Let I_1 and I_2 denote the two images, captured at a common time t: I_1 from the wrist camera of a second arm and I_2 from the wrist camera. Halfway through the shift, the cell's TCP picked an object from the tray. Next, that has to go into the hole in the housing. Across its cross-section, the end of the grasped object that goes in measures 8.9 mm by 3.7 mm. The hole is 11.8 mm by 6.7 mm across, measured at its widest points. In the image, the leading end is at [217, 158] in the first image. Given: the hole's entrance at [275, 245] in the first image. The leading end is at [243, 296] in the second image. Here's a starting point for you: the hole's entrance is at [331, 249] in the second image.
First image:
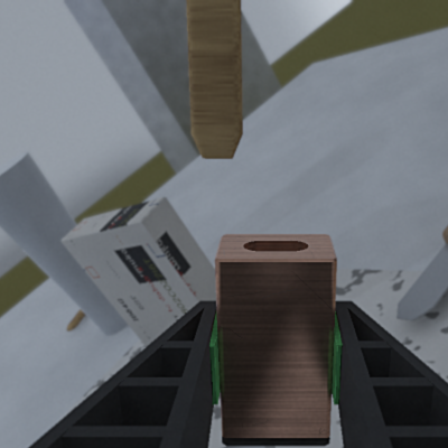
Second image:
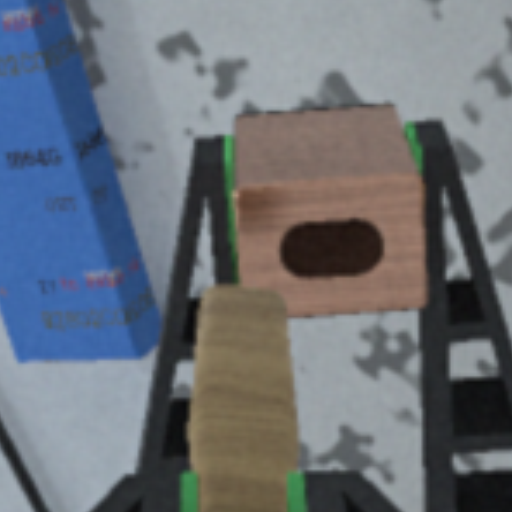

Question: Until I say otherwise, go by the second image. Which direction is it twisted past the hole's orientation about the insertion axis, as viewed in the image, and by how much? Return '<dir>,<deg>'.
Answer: clockwise,10
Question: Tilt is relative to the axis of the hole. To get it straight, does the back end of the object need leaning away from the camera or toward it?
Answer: Away from the camera
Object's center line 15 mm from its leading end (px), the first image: [215, 64]
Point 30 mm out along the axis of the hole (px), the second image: [345, 332]
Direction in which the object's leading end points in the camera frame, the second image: [-0.01, -0.32, 0.95]
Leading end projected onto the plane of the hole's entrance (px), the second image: [242, 255]
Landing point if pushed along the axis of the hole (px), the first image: [220, 245]
